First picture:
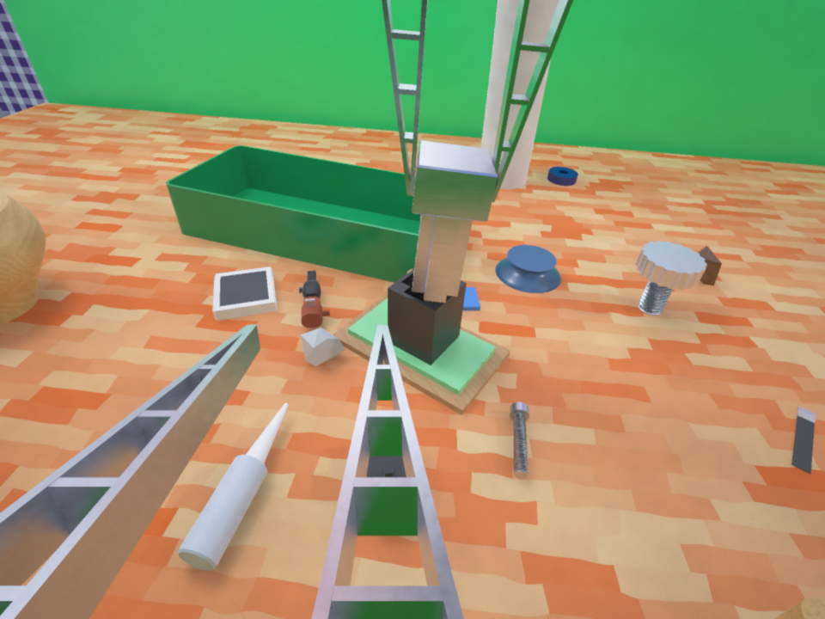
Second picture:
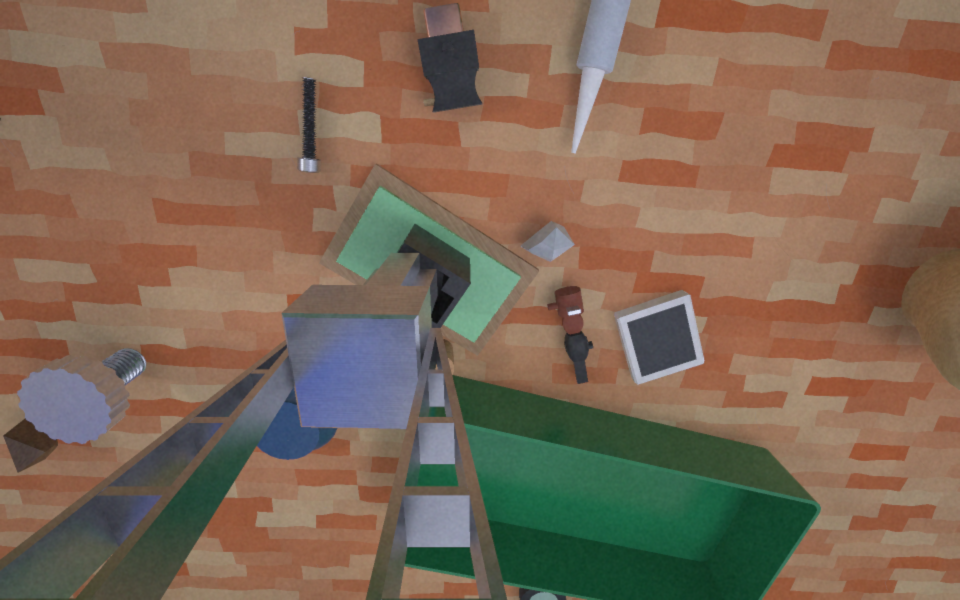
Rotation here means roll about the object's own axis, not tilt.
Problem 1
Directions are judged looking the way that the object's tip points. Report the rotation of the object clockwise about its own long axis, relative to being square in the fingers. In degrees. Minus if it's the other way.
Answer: 0
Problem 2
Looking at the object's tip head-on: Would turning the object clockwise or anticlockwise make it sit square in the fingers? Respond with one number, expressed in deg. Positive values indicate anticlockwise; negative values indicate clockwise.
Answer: 0
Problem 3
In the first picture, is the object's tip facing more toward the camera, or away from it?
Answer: Away
